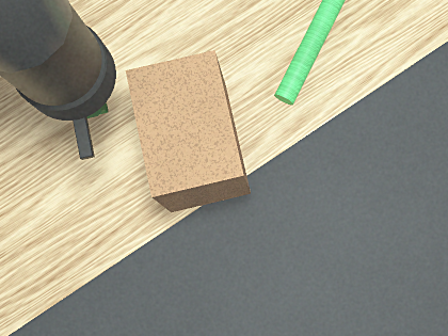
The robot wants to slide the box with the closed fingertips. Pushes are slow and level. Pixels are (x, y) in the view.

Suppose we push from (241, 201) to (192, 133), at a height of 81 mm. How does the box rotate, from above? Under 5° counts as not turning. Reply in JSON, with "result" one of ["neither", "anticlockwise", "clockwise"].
{"result": "neither"}
